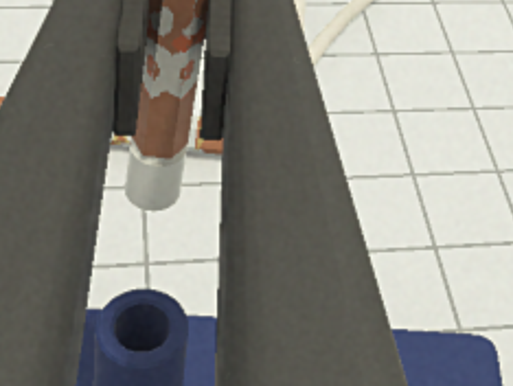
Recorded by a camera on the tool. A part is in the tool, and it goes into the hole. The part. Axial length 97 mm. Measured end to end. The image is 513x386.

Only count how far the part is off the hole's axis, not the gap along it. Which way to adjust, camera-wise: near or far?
Near.

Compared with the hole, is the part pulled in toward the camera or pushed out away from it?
Pushed out

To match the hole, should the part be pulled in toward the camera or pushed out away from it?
Pulled in

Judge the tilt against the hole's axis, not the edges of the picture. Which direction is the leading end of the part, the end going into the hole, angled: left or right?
left

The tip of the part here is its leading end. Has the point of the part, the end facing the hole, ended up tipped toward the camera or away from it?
Toward the camera

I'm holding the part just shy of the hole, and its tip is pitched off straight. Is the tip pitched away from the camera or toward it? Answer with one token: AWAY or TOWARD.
TOWARD

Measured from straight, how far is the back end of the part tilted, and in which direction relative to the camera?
3°, away from the camera
